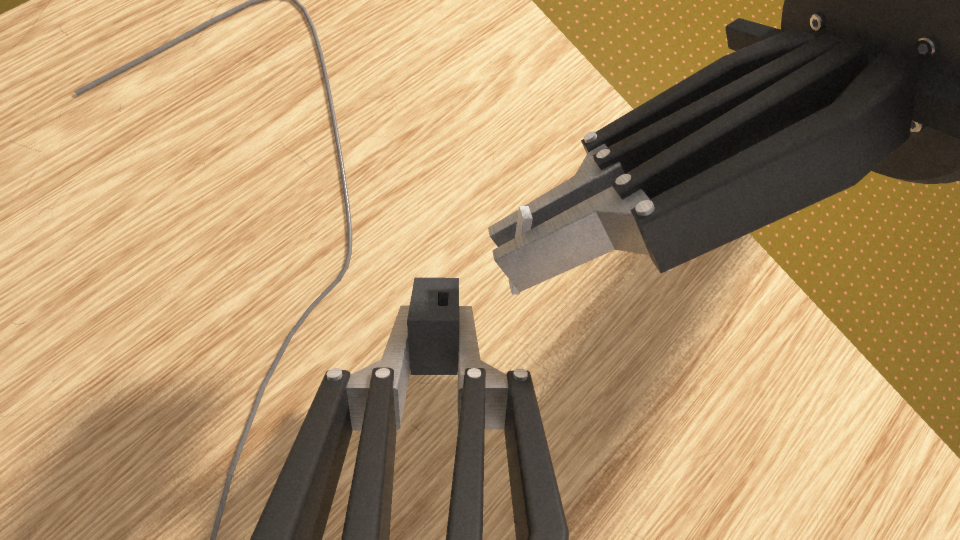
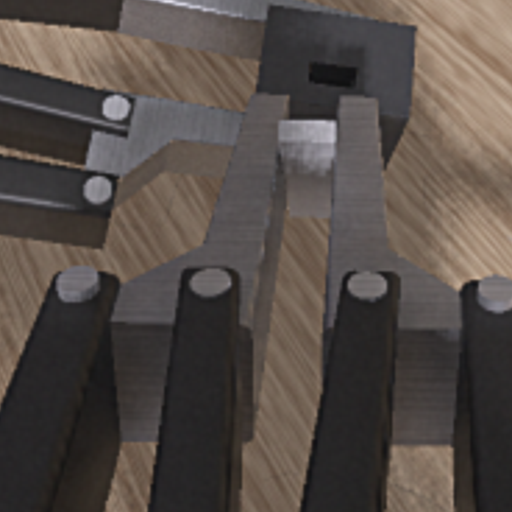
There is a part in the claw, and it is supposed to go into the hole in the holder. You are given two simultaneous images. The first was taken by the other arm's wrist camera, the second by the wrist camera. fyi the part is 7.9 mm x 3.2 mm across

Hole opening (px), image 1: [442, 298]
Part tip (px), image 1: [514, 287]
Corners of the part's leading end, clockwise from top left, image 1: [508, 280], [516, 280], [519, 294], [511, 294]
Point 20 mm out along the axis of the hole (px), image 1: [442, 254]
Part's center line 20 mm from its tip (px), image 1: [520, 246]
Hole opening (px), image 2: [334, 74]
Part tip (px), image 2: [313, 208]
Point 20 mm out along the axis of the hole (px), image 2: [348, 25]
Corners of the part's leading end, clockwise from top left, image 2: [290, 198], [338, 199], [337, 218], [289, 216]
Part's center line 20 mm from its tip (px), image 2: [310, 166]
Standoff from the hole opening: 6.7 mm
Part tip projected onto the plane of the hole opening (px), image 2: [309, 220]
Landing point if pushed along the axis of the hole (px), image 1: [512, 301]

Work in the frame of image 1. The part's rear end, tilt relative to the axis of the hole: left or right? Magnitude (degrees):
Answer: 1 deg right

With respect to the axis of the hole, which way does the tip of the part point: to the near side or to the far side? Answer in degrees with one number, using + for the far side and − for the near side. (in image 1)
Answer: 8

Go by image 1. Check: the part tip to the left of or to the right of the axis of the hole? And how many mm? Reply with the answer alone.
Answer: 27.7 mm right

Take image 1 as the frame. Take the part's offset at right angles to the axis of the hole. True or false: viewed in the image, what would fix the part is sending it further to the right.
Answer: False
